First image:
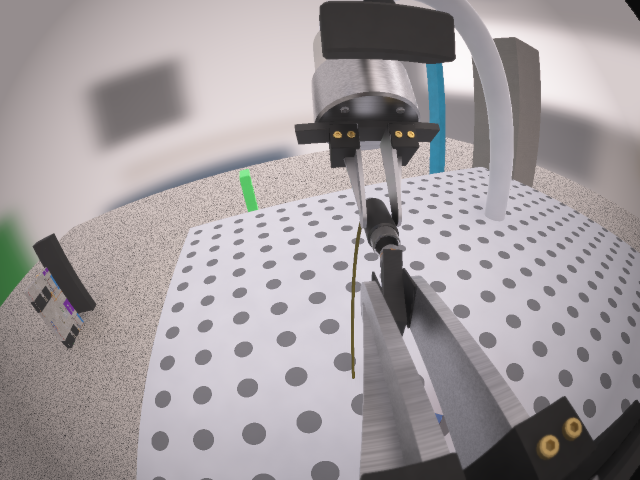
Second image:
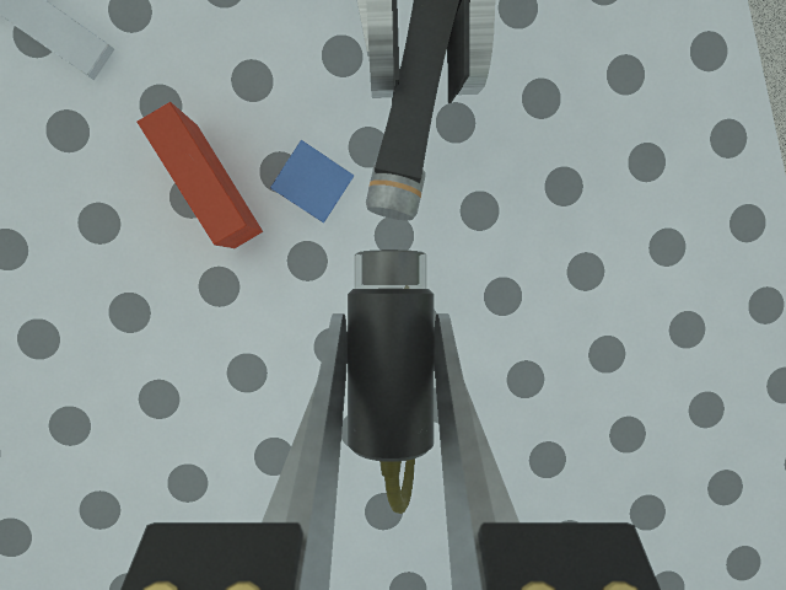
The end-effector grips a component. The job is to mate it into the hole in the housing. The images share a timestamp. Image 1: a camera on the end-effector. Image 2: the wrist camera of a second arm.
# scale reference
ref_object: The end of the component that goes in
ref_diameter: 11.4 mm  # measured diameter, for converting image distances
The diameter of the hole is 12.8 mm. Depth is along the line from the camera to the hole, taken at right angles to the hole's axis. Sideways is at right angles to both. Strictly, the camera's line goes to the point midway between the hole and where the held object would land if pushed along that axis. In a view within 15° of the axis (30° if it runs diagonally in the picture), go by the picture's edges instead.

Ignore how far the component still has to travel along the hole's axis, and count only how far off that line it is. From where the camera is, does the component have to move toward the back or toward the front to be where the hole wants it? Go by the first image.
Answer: back
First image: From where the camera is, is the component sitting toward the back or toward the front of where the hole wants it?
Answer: front
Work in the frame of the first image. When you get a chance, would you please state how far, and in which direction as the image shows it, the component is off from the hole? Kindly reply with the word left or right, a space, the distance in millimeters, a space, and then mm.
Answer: right 0.9 mm
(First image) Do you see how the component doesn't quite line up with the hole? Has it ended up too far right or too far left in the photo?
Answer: It's ended up too far right.
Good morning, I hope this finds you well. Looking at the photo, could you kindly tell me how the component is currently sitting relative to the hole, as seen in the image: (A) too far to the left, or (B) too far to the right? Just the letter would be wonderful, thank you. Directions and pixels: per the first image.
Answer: B
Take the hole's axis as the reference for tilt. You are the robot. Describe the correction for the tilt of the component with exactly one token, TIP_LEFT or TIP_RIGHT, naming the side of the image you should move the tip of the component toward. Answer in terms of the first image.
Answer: TIP_LEFT
